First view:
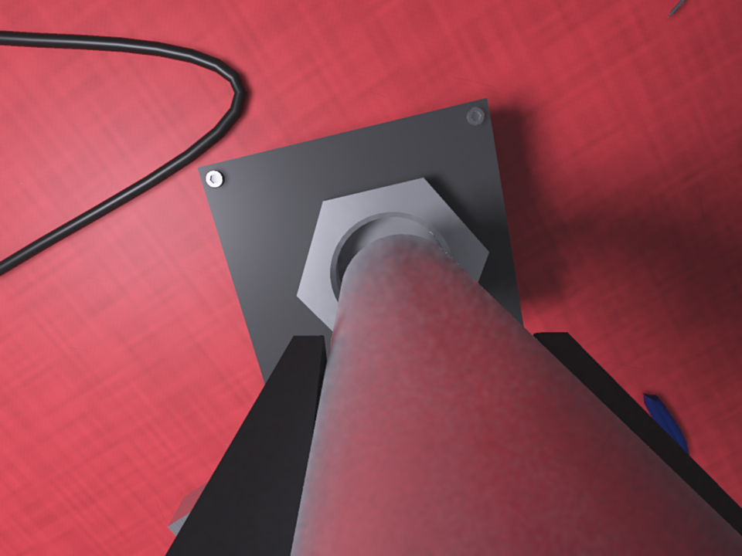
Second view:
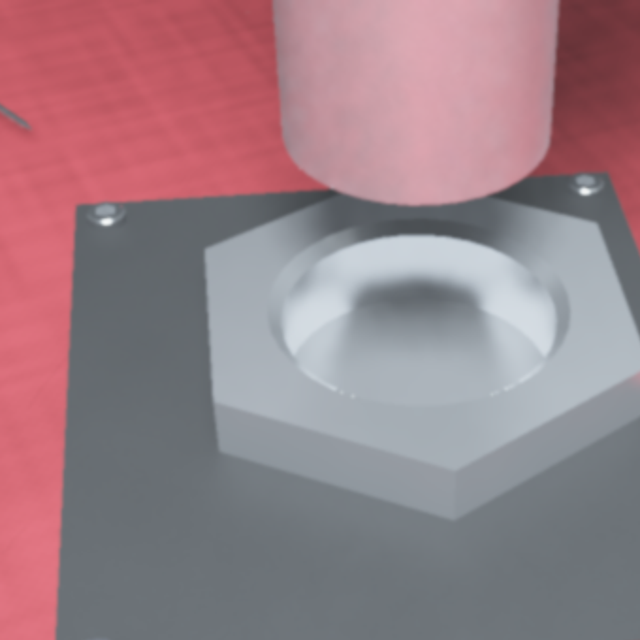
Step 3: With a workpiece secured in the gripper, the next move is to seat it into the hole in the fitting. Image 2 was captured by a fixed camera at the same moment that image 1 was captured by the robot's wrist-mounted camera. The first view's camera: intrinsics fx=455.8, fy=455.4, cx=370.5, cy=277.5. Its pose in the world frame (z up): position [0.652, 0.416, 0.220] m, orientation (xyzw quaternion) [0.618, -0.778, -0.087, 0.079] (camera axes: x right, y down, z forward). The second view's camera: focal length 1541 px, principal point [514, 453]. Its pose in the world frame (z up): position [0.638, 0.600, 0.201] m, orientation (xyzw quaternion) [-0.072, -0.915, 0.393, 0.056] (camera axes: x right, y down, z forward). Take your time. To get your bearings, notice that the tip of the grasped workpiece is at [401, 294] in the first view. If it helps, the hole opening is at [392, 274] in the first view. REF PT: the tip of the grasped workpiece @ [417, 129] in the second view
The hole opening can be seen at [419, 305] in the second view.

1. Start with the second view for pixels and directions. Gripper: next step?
It's lined up and straight, so slide it straight in.
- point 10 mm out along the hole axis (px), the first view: [393, 280]
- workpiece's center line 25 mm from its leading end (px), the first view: [409, 320]
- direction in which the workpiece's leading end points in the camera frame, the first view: [-0.02, -0.23, 0.97]
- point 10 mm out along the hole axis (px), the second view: [420, 252]
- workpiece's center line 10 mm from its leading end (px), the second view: [416, 64]
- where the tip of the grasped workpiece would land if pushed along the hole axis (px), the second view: [416, 301]
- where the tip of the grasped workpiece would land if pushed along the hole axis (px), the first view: [394, 272]
